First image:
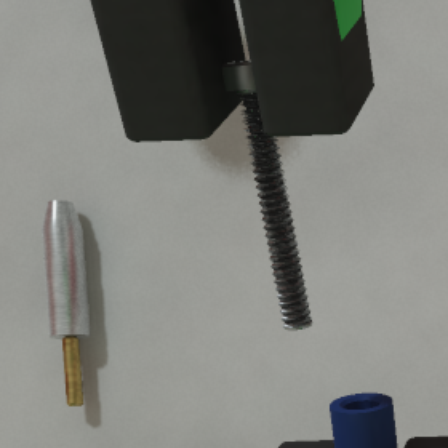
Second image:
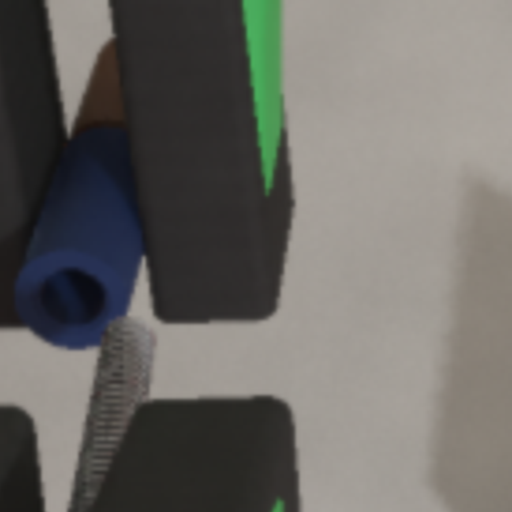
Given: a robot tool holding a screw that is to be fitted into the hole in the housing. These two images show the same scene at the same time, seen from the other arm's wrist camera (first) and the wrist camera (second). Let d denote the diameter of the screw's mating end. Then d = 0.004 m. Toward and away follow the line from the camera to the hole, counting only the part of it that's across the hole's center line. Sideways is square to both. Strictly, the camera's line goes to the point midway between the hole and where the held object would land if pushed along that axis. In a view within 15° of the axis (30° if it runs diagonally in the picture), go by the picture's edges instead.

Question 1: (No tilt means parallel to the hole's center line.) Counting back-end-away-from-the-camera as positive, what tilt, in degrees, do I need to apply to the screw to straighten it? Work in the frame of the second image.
1.9 degrees
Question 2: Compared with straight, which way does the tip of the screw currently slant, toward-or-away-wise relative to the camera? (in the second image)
Away from the camera
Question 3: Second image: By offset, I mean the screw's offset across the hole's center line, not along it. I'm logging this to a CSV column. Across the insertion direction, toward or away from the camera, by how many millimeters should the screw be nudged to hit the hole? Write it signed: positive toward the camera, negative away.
-5
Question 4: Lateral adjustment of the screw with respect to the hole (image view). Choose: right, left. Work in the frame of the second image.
Left
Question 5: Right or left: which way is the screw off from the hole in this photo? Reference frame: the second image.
It's off to the right.
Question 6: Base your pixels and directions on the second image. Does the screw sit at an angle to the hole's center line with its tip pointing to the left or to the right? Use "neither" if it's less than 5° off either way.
neither
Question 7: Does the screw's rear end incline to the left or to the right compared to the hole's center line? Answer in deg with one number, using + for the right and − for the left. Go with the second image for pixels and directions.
2.4
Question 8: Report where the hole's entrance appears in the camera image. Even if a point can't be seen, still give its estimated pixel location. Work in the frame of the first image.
(361, 402)
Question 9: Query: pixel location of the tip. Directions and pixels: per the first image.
(298, 326)
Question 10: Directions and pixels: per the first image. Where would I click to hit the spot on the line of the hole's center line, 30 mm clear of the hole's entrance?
(335, 180)
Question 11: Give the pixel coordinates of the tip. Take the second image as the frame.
(129, 339)
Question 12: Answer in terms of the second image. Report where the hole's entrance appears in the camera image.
(71, 300)
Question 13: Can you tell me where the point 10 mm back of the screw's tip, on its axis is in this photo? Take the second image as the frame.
(117, 409)
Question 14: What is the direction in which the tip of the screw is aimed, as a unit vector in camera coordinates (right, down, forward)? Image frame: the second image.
[-0.10, -0.52, 0.85]
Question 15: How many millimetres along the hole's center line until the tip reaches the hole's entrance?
12 mm
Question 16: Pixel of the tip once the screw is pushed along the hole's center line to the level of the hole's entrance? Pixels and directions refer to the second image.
(150, 261)
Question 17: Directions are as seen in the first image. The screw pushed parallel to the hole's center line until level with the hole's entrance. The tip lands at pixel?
(309, 412)
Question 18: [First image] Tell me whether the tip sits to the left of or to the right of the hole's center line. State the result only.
Left
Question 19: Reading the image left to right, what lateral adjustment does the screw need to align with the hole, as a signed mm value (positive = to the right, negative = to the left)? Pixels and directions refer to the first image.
+7 mm
